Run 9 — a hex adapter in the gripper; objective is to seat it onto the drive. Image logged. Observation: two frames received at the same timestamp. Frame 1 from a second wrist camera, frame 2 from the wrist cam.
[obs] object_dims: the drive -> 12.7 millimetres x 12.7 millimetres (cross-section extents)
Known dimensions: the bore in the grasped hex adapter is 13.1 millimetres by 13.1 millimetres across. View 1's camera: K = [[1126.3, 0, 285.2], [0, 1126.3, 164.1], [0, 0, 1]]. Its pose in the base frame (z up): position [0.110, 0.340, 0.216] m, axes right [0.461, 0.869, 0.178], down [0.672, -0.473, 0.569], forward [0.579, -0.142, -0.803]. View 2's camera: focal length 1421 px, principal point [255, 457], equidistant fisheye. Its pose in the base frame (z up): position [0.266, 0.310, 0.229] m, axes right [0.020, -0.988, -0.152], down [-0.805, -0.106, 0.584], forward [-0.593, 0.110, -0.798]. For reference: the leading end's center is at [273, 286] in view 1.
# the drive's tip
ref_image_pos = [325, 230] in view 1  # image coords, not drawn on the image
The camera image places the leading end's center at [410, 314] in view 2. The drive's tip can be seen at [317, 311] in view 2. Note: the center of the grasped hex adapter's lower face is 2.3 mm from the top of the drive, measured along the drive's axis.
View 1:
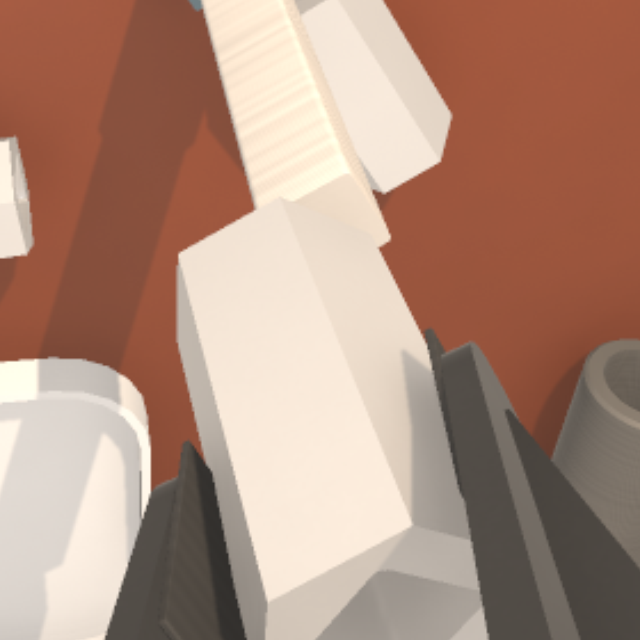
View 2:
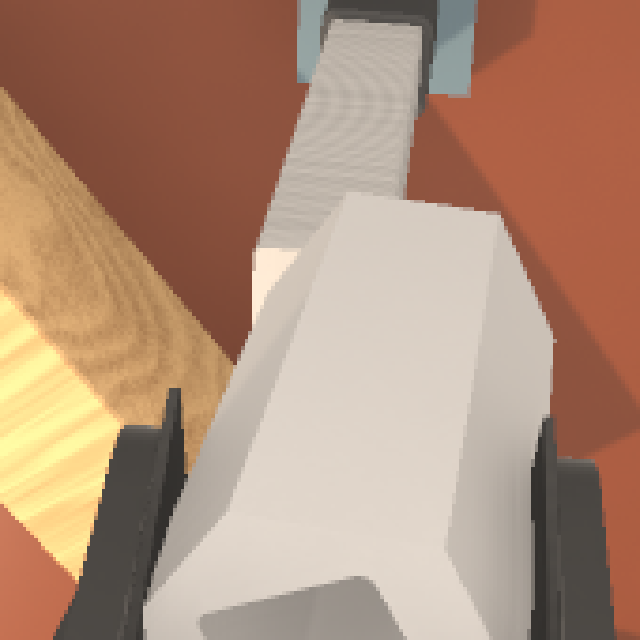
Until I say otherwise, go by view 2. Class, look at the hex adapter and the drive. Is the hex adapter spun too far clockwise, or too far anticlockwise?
anticlockwise
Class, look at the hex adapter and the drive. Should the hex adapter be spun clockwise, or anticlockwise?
clockwise
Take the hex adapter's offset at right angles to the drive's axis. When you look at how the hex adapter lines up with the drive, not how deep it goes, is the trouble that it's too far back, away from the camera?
No
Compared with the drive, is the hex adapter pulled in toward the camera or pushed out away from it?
Pulled in
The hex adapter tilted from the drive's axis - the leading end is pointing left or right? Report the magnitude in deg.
right, 4°
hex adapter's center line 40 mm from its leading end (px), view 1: [368, 555]
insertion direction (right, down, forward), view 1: [-0.18, -0.57, 0.80]
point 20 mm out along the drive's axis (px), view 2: [290, 429]
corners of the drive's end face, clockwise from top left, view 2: [253, 247], [387, 259], [378, 373], [251, 360]
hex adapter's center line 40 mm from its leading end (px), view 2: [340, 591]
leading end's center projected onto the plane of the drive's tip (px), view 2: [411, 301]
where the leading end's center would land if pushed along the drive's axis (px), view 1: [270, 274]
